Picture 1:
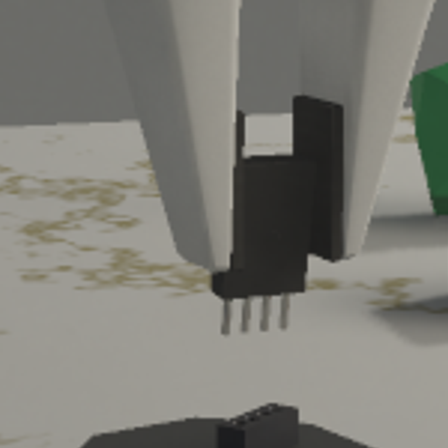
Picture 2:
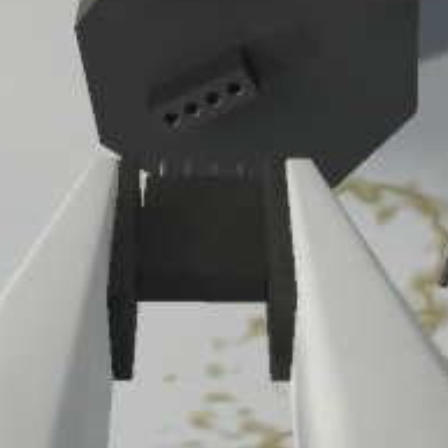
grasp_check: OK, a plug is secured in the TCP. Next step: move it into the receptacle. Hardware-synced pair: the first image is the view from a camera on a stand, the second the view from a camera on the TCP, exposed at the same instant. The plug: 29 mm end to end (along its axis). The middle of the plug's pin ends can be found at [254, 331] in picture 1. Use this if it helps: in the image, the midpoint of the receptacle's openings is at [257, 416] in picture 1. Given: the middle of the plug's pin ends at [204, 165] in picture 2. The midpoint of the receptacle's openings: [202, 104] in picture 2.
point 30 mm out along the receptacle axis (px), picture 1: [258, 235]
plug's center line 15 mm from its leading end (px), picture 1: [261, 243]
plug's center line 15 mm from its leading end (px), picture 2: [203, 223]
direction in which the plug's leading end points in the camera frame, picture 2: [0.02, -0.55, 0.84]
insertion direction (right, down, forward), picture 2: [0.01, -0.66, 0.75]
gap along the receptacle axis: 14.1 mm
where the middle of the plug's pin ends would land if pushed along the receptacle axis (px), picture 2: [205, 108]
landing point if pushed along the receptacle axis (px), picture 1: [254, 415]

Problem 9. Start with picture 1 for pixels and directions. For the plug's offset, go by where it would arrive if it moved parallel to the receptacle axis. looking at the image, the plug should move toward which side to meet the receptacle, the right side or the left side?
the right side

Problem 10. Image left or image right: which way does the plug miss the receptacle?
Image left

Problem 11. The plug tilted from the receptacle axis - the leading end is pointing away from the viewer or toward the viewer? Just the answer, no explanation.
away

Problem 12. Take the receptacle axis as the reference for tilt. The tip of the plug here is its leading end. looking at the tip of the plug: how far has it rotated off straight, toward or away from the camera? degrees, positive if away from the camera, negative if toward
+7°

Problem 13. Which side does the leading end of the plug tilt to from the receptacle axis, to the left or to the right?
left

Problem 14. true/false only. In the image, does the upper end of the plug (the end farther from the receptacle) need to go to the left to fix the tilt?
true

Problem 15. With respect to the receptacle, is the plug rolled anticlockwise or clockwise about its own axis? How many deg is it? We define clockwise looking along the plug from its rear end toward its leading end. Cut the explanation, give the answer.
clockwise, 30°

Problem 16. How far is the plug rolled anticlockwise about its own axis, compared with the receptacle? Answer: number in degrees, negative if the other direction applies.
-30

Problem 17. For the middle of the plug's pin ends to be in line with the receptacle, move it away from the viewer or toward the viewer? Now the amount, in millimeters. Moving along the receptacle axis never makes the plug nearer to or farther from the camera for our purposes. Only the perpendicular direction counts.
toward, 0.5 mm

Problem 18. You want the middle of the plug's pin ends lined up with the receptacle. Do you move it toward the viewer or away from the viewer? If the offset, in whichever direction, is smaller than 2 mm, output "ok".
ok
